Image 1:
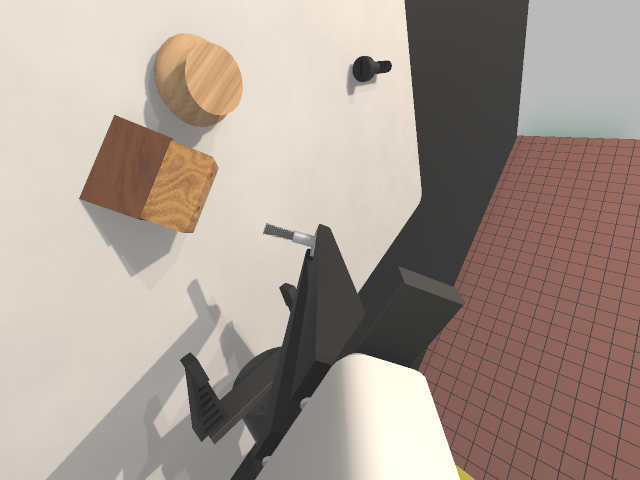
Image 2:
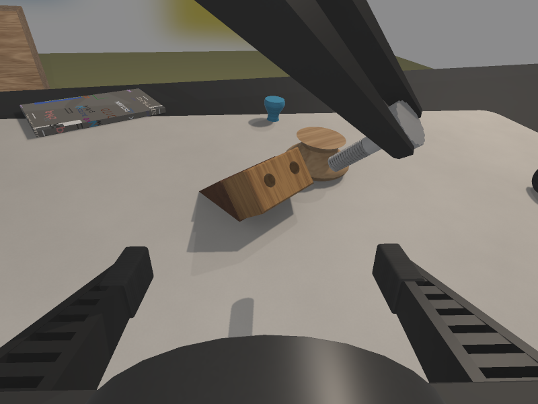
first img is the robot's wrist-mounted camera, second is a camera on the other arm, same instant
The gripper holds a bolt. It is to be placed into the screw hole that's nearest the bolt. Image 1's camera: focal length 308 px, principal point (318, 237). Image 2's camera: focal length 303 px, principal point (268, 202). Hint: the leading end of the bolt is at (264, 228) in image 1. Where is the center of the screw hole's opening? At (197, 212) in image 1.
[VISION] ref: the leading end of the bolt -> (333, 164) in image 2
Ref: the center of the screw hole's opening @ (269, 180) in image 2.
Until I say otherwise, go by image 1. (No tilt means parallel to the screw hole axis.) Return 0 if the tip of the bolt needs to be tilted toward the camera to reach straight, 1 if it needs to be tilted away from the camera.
0

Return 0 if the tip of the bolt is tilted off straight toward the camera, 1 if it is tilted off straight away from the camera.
1

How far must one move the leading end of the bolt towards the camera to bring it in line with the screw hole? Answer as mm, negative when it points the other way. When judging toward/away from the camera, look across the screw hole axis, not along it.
4.6

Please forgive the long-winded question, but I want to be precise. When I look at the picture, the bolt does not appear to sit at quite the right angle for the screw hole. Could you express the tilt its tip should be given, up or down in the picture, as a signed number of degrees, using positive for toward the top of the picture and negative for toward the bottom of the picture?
+5°

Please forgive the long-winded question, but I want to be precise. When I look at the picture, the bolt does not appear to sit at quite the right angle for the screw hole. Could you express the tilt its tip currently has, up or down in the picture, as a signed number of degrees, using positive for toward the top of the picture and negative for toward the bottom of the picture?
-5°
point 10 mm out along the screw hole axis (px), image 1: (213, 218)
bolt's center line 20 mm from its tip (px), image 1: (294, 236)
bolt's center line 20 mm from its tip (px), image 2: (368, 145)
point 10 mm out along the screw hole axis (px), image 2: (280, 176)
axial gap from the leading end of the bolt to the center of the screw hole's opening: 41.5 mm
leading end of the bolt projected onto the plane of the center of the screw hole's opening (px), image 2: (279, 184)
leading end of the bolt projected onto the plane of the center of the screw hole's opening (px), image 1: (201, 205)

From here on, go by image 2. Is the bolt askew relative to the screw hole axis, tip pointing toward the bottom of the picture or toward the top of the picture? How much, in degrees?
7° down

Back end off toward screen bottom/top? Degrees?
Toward screen top, 7°
